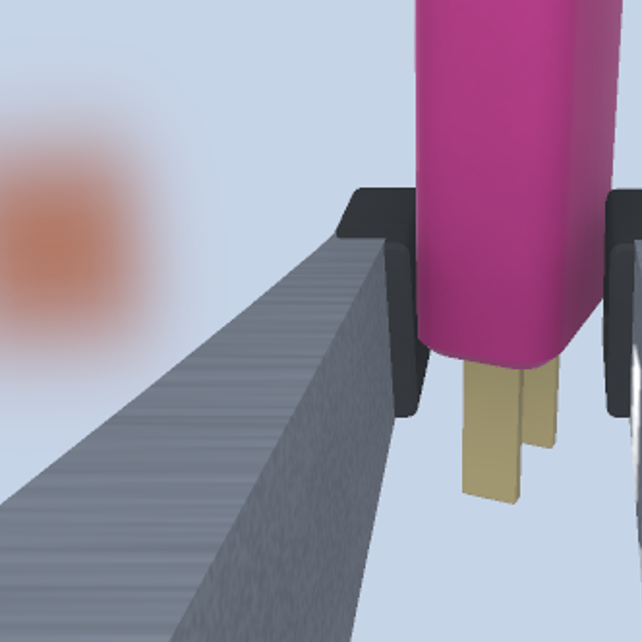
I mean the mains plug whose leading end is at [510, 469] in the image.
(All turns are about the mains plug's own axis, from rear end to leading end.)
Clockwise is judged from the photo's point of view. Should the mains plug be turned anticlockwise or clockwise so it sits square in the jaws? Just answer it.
anticlockwise
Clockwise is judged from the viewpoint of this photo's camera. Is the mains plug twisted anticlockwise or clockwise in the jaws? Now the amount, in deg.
clockwise, 18°
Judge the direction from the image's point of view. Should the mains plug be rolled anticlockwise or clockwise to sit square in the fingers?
anticlockwise
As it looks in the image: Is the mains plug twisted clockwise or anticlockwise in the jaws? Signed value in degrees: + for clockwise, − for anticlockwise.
18
